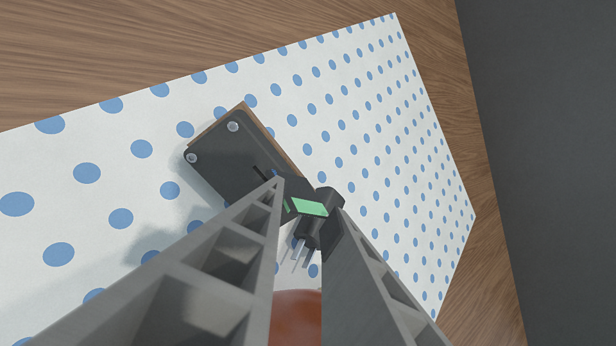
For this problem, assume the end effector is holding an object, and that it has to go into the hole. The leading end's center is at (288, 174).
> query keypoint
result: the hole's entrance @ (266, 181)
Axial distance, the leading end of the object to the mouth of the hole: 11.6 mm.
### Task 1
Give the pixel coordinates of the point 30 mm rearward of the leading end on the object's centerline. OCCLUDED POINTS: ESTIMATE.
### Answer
(308, 212)

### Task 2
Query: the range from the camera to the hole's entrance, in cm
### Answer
16.9 cm

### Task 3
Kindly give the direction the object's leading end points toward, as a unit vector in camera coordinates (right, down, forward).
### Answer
[-0.37, -0.59, 0.72]

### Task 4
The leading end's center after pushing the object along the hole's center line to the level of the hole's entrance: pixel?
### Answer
(289, 166)

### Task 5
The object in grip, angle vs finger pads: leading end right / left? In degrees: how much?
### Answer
left, 29 degrees

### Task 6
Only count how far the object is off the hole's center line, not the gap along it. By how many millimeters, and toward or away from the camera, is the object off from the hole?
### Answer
12.6 mm toward the camera.

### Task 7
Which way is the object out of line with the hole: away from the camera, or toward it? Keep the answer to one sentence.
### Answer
It is out of line toward the camera.

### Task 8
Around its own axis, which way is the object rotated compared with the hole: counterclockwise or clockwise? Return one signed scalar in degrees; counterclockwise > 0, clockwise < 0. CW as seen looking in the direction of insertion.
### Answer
25

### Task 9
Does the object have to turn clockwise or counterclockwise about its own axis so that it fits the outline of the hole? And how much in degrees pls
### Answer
clockwise, 25 degrees

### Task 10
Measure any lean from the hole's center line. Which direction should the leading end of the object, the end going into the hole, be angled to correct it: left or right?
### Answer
right

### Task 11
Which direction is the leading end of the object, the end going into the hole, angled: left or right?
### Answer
left

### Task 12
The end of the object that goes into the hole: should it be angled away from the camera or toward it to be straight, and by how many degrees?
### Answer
Away from the camera, 9°

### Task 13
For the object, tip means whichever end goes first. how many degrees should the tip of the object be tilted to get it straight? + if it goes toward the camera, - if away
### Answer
-9°
